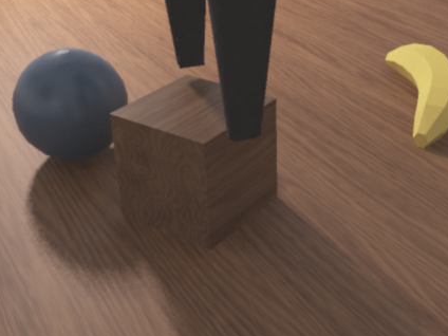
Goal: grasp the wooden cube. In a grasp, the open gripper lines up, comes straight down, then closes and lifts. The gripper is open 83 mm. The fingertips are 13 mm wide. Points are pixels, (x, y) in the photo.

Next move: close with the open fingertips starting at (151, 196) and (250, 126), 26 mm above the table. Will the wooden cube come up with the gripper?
Yes.
